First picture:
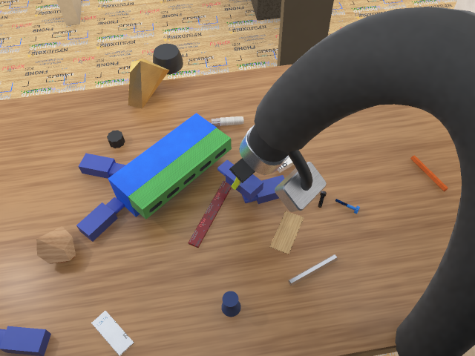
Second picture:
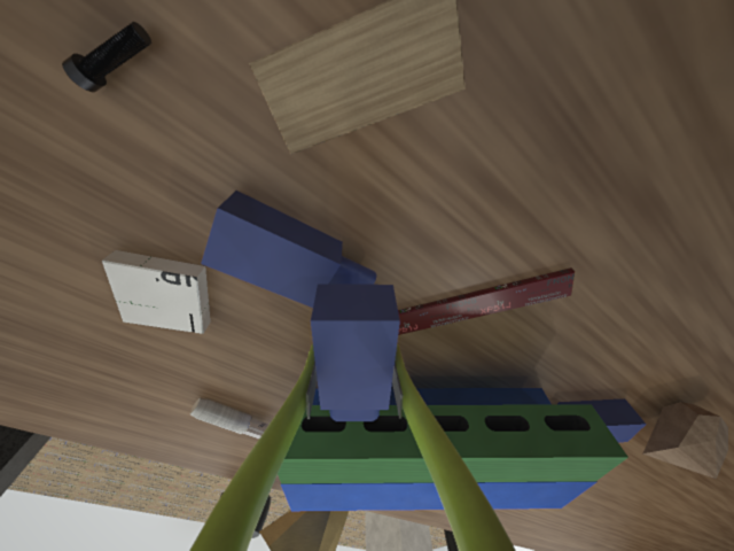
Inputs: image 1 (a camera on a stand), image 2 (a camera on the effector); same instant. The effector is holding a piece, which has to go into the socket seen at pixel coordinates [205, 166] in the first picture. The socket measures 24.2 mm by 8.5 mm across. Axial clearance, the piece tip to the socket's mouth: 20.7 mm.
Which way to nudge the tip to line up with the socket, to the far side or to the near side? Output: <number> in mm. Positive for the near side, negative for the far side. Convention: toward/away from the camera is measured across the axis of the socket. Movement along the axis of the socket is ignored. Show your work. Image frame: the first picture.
The first picture: tip at [222, 164], socket at [205, 166]
The second picture: tip at [354, 413], socket at [385, 423]
Let g be the gap along the axis, d the offset away from the first picture's camera, and s the offset downward in the first picture
s ≈ -17.3 mm
In the first picture it looks 19.4 mm out along the axis: 0.88 g + 0.48 d + 0.01 s = 19.4
In the second picture it looks -15.3 mm across the axis (right is positive): -0.63 d + 0.78 s = -15.3
Solving: g = 20.7 mm, d = 2.9 mm
Final answer: 2.9
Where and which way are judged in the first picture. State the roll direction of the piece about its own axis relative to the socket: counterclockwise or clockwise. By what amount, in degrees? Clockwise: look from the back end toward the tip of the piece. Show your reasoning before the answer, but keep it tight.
Across its tip, its midline runs from [217, 169] to [227, 160]
Matched to the socket, that would run from [217, 169] to [227, 160]
So it's rolled about 0°
Final answer: 0°
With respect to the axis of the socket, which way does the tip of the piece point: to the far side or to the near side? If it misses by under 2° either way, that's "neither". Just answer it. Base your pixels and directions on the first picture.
neither
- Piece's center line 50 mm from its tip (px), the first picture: [246, 183]
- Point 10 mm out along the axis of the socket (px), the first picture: [210, 169]
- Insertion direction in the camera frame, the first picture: [-0.73, -0.55, 0.41]
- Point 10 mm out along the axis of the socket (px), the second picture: [386, 414]
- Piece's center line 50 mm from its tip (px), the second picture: [355, 342]
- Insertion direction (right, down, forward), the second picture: [-0.02, 0.82, 0.58]
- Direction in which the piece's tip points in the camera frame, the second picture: [-0.02, 0.83, 0.56]
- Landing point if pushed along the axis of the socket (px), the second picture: [354, 433]
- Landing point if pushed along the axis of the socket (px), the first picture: [213, 157]
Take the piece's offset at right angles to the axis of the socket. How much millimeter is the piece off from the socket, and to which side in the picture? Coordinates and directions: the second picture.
16.1 mm to the left
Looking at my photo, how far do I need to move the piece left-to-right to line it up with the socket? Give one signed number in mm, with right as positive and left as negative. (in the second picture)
+16.1 mm
